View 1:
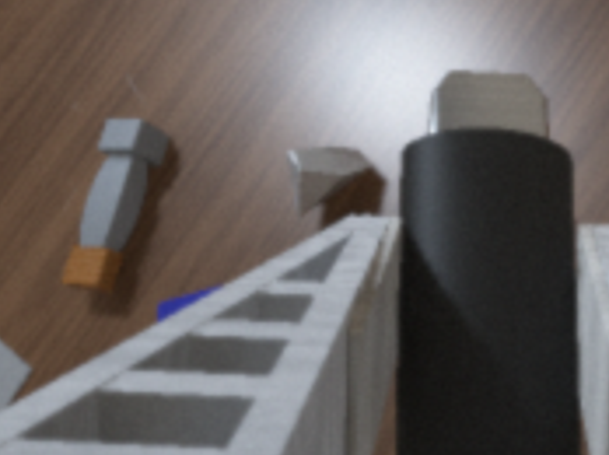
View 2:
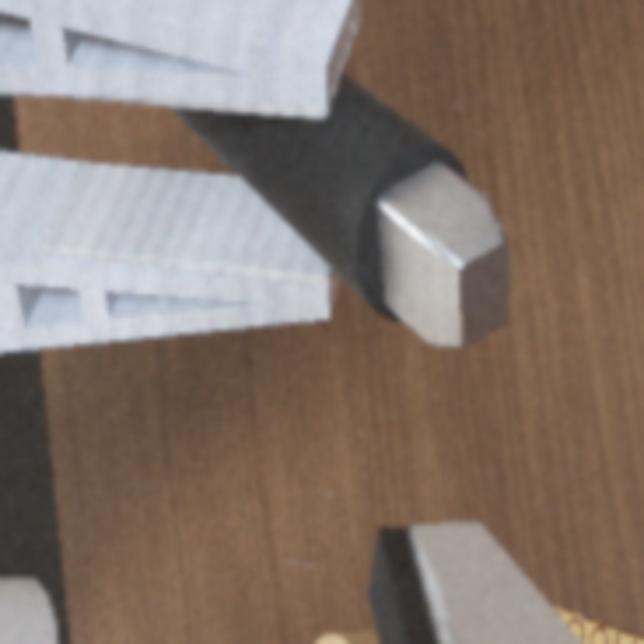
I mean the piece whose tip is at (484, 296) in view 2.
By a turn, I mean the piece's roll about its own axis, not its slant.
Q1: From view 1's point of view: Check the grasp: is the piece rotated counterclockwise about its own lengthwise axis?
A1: no
